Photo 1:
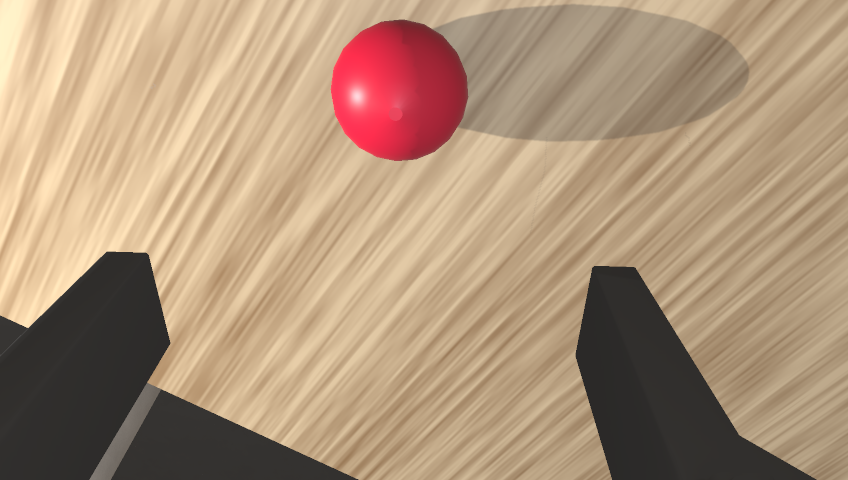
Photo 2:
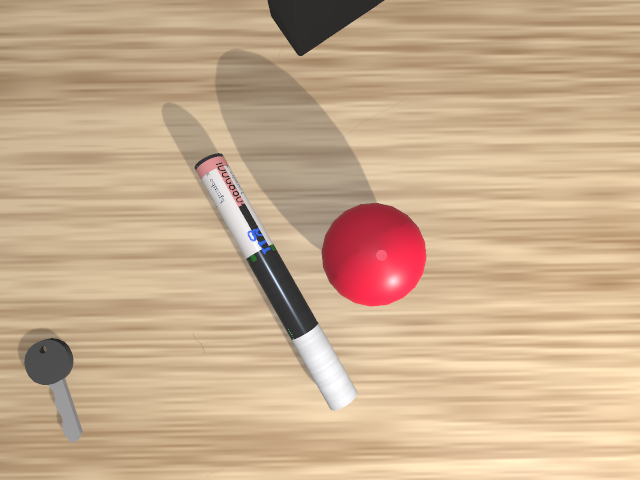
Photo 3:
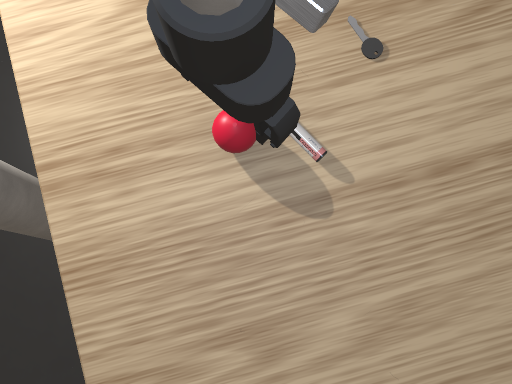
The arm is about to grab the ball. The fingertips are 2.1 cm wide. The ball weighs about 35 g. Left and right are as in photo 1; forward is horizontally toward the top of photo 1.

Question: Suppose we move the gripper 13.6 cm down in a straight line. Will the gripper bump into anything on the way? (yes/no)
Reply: no
